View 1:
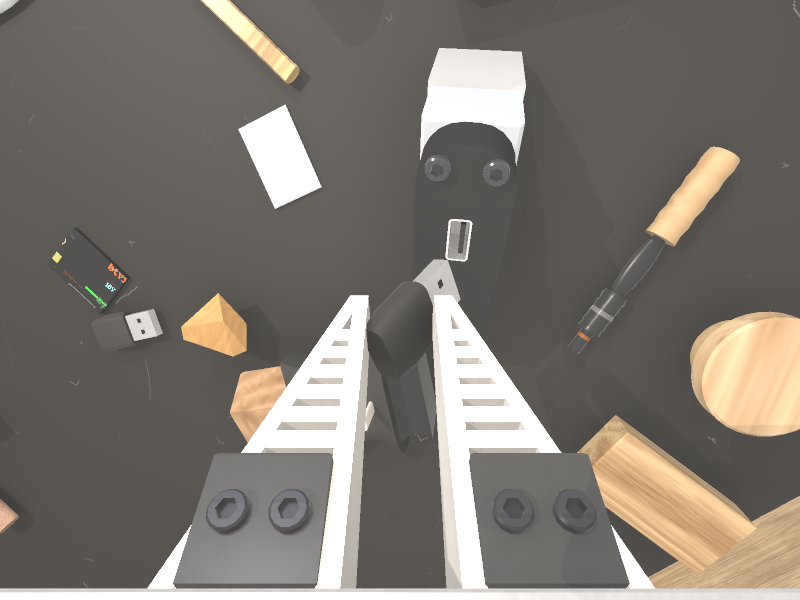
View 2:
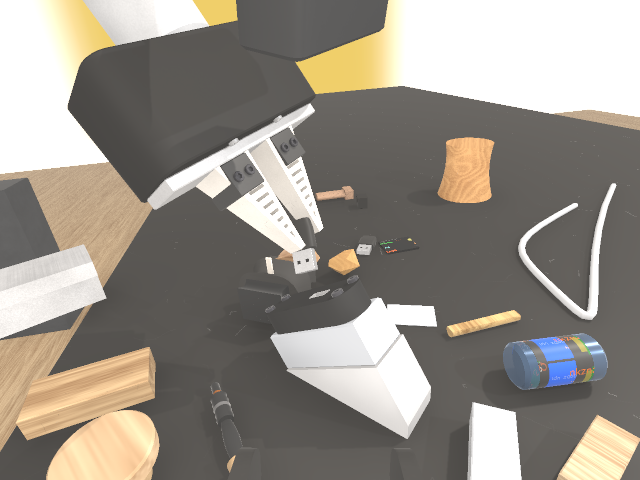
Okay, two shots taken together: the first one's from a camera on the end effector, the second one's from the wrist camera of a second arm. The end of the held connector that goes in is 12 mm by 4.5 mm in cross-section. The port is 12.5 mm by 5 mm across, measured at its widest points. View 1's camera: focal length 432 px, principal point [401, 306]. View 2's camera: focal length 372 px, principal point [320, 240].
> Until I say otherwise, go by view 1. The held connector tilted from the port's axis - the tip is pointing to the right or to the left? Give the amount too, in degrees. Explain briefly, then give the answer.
Tip at [447, 279]
20 mm back along its center line: [404, 328]
If it were straight, that would be at [439, 338]
The difference has a component of 37.2 px to the left
At about 4.48 px/mm, that's 37.2 / 4.48 = 8.3 mm
Its rear end leans asin(8.3 / 20) = 25° that way, so its tip points to the right
So: Right, 25°

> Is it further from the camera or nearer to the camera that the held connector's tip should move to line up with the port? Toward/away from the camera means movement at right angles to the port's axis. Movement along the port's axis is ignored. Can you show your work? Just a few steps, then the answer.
View 1: tip at [447, 279], port at [458, 240]
View 2: tip at [306, 271], port at [319, 294]
Let g be the gap along the axis, d the offset away from view 1's camera, and s the offset to the right in view 1
s ≈ -1.6 mm
In view 1 it looks 9.8 mm out along the axis: 0.59 g + 0.81 d + 0.01 s = 9.8
In view 2 it looks 13.9 mm out along the axis: 0.98 g + 0.17 d - 0.14 s = 13.9
Solving: g = 13.6 mm, d = 2.2 mm
So: Nearer

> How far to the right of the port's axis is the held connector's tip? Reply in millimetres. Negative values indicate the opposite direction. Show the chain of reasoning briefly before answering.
Tip at [447, 279], port at [458, 240]
Gap along the axis ≈ 13.6 mm
Pushed straight in, it lands at [451, 246]
Its miss has a component of 6.0 px to the left
Scale that way ≈ 3.69 px/mm
Offset = 6.0 / 3.69 = 1.6 mm
So: -1.6

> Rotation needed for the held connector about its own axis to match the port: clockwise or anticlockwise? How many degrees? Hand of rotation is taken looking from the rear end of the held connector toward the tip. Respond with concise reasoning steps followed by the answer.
Across its tip, its midline runs from [440, 259] to [453, 298]
Matched to the port, that would run from [449, 261] to [445, 296]
So it's rolled about 24° anticlockwise
So: Clockwise, 24°

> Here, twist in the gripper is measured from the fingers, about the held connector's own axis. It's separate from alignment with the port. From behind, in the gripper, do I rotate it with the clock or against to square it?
with

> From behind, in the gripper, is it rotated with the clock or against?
against

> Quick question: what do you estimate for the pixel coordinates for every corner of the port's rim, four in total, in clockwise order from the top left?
[450, 220], [470, 222], [465, 259], [447, 258]

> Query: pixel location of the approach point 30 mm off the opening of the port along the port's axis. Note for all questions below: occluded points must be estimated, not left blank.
[449, 321]

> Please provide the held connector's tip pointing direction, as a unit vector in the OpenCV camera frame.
[0.55, -0.59, 0.58]

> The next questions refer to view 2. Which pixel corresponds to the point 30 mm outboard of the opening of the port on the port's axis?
[292, 245]

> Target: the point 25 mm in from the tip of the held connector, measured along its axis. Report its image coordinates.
[299, 228]

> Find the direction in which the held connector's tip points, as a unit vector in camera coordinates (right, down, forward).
[0.18, 0.96, -0.20]

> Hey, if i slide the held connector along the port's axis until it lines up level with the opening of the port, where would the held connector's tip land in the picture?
[318, 293]

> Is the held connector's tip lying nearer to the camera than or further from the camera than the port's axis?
Further

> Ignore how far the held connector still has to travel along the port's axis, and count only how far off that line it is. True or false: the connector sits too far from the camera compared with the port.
True
